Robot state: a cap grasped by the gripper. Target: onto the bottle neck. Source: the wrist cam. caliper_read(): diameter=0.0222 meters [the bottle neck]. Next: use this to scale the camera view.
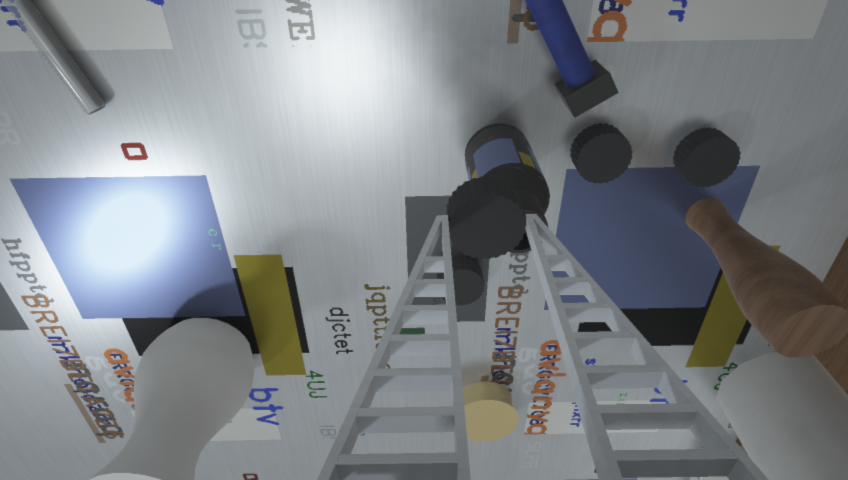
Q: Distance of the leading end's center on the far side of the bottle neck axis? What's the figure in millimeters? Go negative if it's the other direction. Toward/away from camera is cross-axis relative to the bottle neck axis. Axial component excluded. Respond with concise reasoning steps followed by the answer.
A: Leading end at (483, 209), bottle neck at (521, 232)
Gap along the axis ≈ 7.3 mm
Pushed straight on, it lands at (481, 199)
Its miss has a component of 41.8 px closer to the camera
Scale that way ≈ 2.09 px/mm
Offset = 41.8 / 2.09 = 20.0 mm
Answer: -20.0

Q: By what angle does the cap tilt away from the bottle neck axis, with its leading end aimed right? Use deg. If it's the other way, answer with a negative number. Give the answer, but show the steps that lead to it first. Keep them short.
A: Leading end at (483, 209)
10 mm back along its center line: (486, 223)
If it were straight, that would be at (486, 223)
The difference has a component of 0.4 px left
At about 2.76 px/mm, that's 0.4 / 2.76 = 0.1 mm
Its back end leans asin(0.1 / 10) = 1° that way, so its leading end points right
Answer: 1

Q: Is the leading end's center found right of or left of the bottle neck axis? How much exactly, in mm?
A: 12.0 mm left

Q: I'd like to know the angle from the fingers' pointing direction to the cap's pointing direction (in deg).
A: 0

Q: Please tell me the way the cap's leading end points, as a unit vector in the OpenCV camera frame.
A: [-0.01, -0.58, 0.81]
